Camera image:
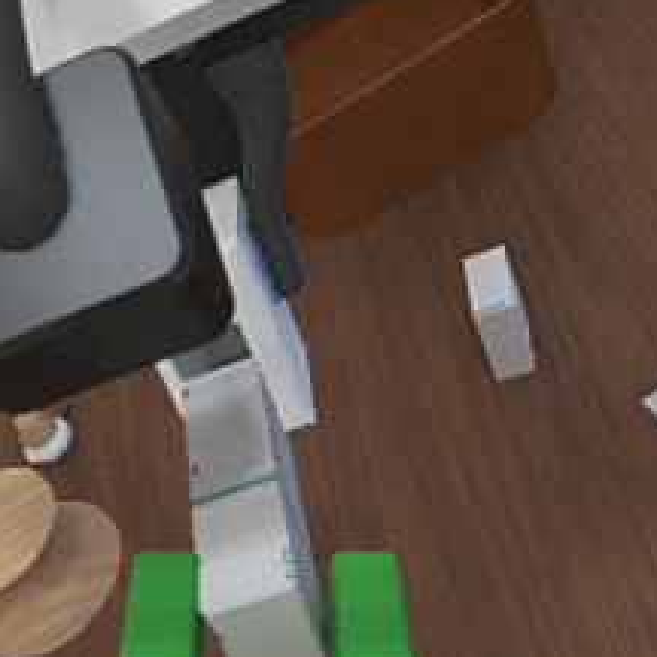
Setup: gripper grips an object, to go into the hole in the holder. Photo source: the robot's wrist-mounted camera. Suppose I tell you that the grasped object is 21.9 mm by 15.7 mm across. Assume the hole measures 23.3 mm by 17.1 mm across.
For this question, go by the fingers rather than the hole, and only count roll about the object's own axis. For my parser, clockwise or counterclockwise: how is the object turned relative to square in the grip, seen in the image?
counterclockwise

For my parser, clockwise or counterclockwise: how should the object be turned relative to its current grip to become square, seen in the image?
clockwise

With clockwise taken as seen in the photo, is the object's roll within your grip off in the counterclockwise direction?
Yes

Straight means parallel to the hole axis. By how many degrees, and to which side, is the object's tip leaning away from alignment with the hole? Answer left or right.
4 degrees, left

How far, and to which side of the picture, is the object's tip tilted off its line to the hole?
4° to the left

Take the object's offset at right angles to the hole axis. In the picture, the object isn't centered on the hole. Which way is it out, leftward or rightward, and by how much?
Rightward, 2.9 mm

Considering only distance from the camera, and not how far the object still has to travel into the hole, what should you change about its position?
Move it farther from the camera
